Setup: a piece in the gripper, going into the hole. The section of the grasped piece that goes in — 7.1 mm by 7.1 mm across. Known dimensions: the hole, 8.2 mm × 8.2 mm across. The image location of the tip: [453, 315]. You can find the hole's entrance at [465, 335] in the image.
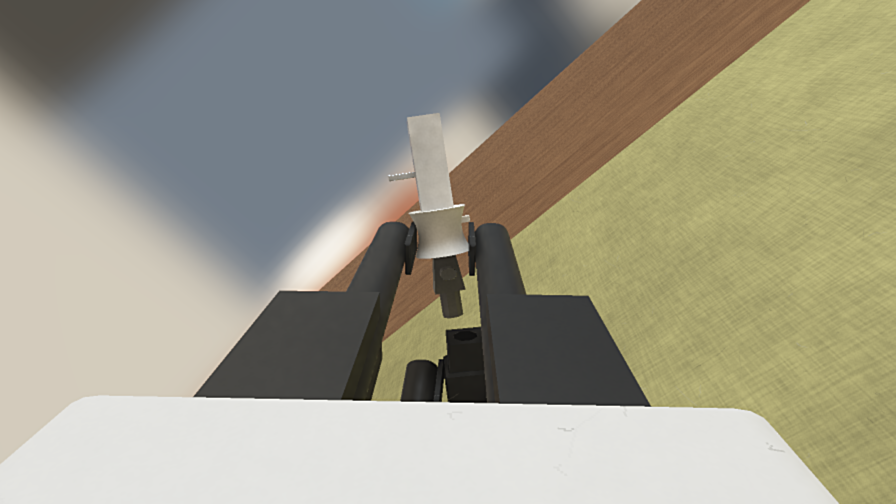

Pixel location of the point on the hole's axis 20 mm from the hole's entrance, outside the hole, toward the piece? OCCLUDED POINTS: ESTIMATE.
[462, 282]
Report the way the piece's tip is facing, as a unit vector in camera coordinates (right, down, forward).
[0.15, 0.98, 0.13]
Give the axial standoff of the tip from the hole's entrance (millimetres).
8.3 mm
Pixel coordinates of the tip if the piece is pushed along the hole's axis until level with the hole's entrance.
[454, 337]
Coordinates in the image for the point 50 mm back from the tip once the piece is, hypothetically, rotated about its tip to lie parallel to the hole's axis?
[443, 173]
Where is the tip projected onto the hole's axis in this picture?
[464, 313]
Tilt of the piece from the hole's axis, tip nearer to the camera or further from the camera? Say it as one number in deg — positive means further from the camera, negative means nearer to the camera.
-7
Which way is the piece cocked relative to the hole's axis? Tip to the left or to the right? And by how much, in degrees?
right, 5 degrees
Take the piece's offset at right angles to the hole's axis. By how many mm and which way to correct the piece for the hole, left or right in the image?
3.9 mm right
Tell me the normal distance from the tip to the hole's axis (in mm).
4.0 mm
